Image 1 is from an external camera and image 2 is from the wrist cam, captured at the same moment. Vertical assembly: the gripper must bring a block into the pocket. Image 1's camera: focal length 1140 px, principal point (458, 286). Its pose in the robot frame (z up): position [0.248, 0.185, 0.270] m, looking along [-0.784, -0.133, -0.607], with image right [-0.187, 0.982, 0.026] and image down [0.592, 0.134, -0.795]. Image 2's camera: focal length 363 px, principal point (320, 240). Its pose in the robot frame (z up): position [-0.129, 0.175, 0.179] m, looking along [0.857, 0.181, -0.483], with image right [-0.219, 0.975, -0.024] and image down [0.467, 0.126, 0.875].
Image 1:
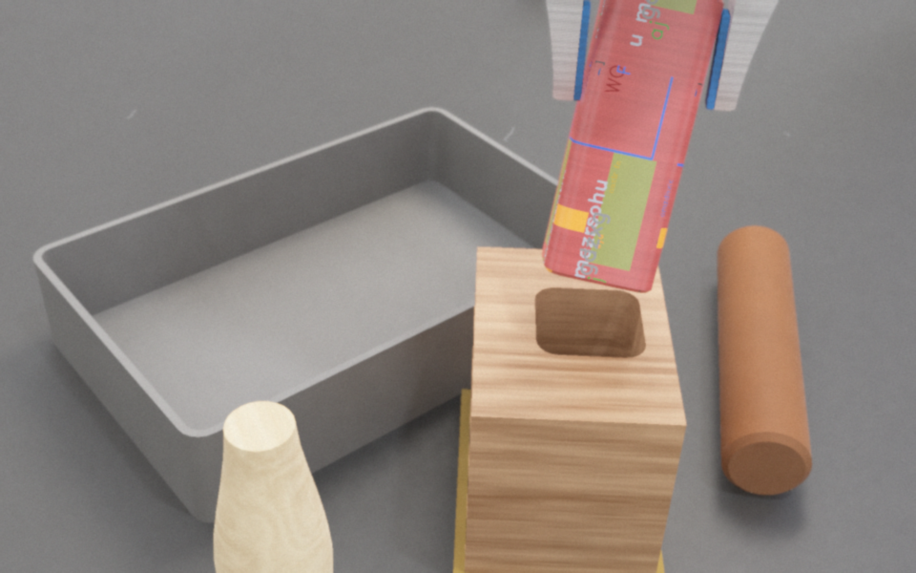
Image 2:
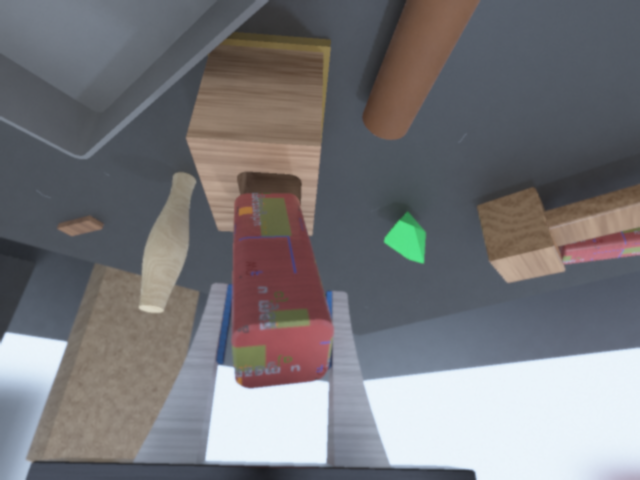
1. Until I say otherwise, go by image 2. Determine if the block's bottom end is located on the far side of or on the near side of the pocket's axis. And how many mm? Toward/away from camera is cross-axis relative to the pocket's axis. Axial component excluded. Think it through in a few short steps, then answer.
Image 2: tip at (267, 220), pocket at (270, 192)
Image 1: tip at (594, 274), pocket at (589, 321)
Let g be the gap along the axis, d the offset away from image 2's camera, and s the offset to the right in image 2
s ≈ -0.1 mm
In image 2 it looks 12.2 mm out along the axis: 0.81 g + 0.58 d = 12.2
In image 1 it looks 12.1 mm out along the axis: 0.78 g - 0.62 d + 0.01 s = 12.1
Solving: g = 15.3 mm, d = -0.3 mm
So: near side, 0.3 mm
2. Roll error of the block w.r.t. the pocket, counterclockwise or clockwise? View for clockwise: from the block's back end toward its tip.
clockwise
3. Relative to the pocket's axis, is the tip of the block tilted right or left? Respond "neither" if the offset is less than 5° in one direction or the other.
left
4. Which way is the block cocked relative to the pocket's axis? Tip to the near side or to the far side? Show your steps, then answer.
If it were straight, the block would be seen about 59° from end-on
It's seen about 32° from end-on
Its back end leans 59 - 32 = 27° to the near side, so its tip points to the far side
So: far side
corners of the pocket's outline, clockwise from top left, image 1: (534, 286), (637, 290), (648, 358), (536, 354)
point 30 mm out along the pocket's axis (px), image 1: (600, 228)
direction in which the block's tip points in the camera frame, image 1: [-0.21, 0.96, 0.20]
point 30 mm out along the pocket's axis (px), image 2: (264, 250)
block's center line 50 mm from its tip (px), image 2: (276, 300)
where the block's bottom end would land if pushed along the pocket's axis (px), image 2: (270, 192)
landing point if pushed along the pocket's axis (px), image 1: (588, 320)
